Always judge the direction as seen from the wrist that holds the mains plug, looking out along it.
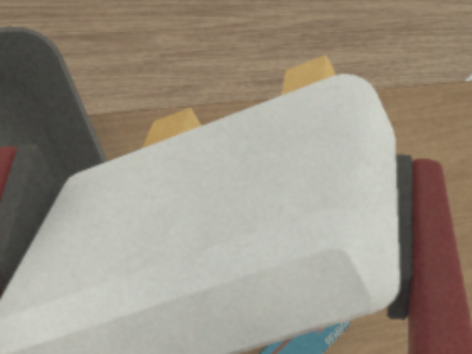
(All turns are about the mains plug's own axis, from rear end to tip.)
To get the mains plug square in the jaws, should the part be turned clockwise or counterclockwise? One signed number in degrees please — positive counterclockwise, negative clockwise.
-24
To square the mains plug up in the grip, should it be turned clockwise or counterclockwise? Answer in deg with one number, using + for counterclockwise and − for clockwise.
-24
